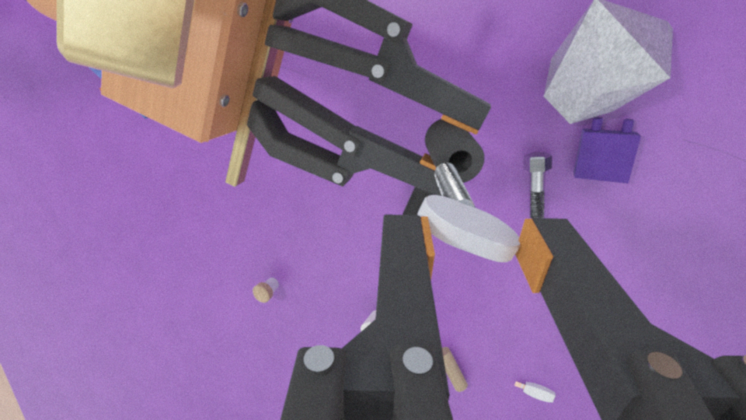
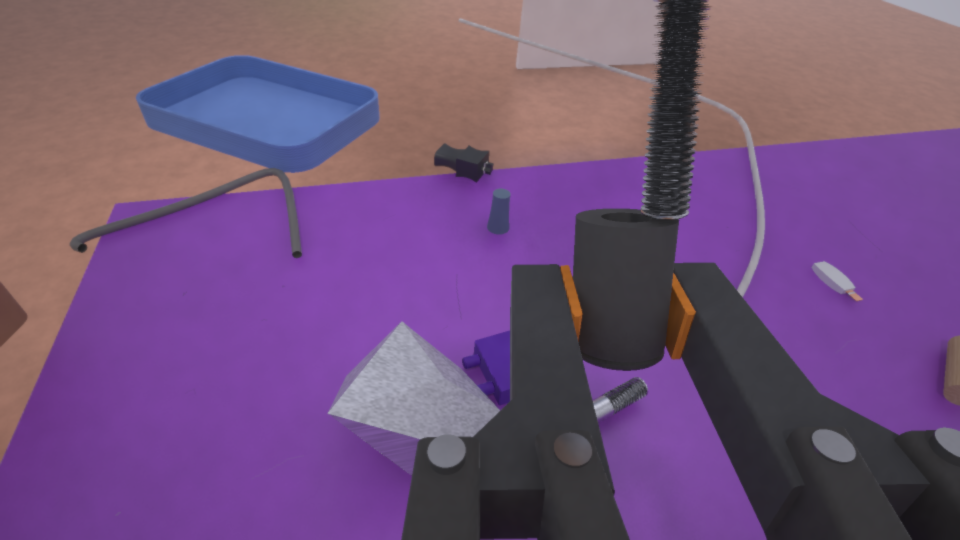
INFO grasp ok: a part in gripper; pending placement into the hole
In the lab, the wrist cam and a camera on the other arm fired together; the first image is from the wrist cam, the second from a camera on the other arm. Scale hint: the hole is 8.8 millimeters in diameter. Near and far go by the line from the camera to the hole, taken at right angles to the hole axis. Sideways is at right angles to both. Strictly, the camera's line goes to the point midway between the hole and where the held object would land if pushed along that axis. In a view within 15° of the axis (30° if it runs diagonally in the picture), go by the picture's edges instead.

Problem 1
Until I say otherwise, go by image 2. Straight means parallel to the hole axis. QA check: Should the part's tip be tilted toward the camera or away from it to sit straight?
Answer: The tip should be tilted 5.5° toward the camera.
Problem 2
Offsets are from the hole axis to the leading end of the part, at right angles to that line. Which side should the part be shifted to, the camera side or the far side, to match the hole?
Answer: The far side, 2 mm.
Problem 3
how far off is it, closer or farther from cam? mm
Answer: closer, 2 mm
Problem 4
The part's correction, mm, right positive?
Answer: -6 mm
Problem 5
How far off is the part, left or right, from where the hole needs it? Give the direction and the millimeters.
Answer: 6 mm right
